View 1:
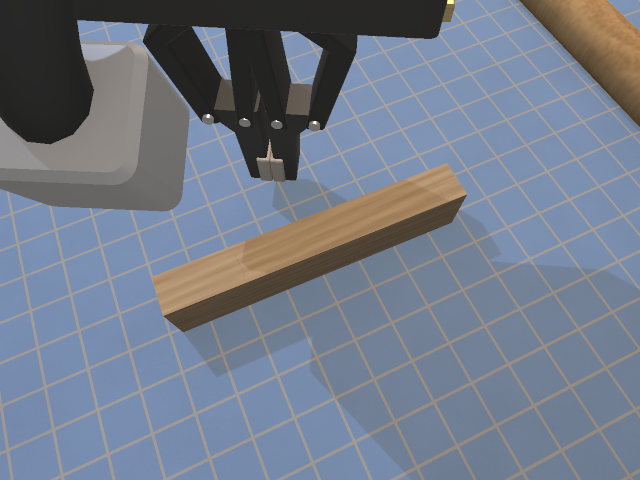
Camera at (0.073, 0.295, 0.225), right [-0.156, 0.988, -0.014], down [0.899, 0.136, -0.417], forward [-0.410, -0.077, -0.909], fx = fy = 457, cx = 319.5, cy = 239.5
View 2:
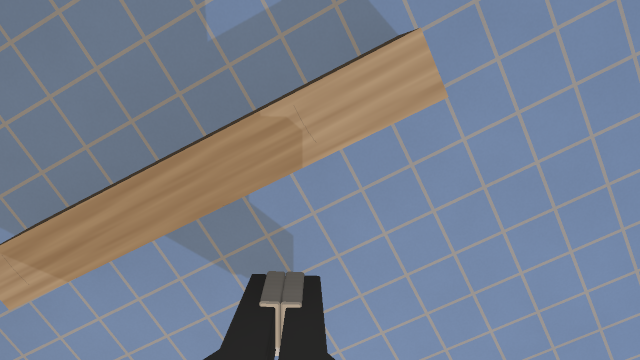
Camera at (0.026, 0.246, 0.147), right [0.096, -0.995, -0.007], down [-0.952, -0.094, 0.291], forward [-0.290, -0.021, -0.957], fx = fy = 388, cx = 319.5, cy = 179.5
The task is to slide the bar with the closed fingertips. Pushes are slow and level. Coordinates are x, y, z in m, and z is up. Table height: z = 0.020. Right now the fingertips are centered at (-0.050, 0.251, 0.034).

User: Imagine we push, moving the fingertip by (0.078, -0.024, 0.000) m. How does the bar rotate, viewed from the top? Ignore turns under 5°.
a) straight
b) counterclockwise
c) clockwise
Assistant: b

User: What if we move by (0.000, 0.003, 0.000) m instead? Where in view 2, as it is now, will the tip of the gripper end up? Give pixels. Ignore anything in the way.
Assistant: (276, 295)
